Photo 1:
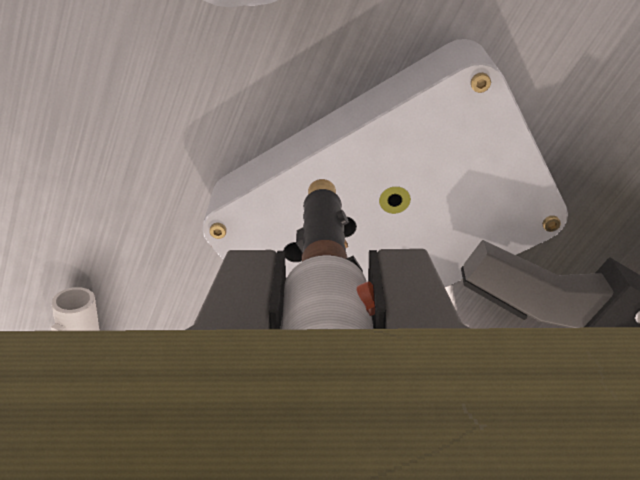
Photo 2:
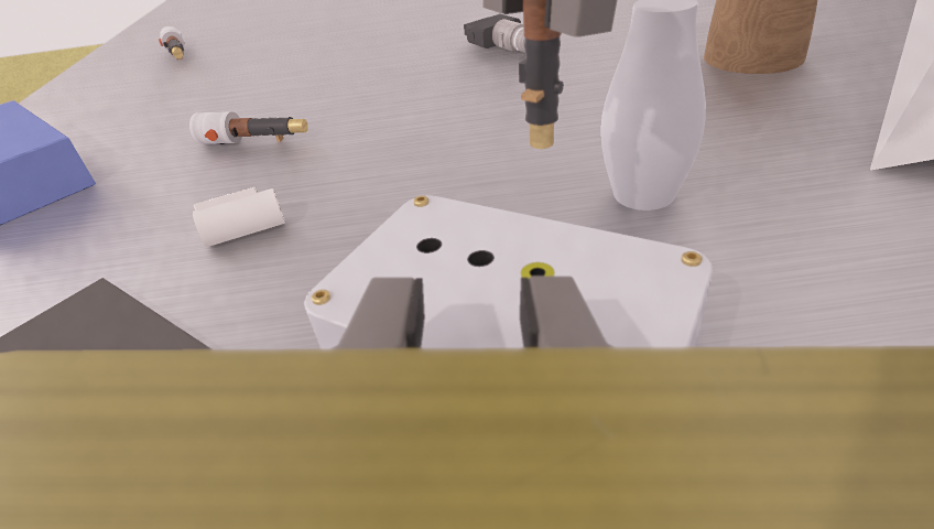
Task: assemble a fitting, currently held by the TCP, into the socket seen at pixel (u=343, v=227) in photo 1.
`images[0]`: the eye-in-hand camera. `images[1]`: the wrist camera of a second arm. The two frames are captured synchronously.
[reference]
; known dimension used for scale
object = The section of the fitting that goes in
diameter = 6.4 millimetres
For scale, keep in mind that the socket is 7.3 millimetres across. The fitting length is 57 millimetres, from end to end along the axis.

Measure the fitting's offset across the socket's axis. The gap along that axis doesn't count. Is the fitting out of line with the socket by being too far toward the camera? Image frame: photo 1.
Yes

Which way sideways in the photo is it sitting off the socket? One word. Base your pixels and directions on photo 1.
left

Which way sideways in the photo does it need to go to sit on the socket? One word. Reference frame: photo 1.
right

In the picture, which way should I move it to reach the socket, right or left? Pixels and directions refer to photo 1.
right
